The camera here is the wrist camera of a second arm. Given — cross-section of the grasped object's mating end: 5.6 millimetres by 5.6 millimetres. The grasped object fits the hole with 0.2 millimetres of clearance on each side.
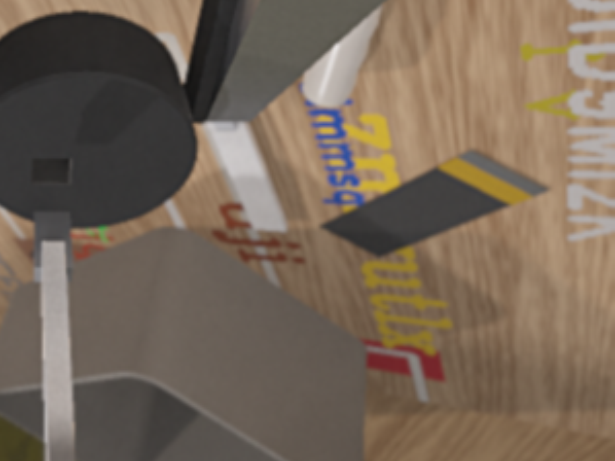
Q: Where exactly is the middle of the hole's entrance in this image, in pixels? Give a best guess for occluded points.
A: x=51, y=171
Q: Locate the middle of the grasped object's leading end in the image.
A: x=51, y=218
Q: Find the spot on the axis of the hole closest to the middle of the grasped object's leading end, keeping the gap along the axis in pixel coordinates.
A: x=52, y=207
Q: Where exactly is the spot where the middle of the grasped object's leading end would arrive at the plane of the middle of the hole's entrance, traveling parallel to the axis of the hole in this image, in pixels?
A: x=50, y=183
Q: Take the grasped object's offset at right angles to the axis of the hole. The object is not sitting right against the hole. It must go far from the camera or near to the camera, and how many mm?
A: Near to the camera, by 2.8 mm.
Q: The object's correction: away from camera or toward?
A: Toward the camera.
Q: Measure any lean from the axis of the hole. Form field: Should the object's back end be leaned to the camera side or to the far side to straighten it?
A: The back end should be leaned 11° to the camera side.
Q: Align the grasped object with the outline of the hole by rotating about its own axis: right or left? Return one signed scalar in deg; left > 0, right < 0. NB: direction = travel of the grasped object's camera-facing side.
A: -1
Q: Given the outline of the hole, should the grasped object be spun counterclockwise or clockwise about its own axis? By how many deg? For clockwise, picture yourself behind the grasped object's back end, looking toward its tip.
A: Clockwise, 1 degree
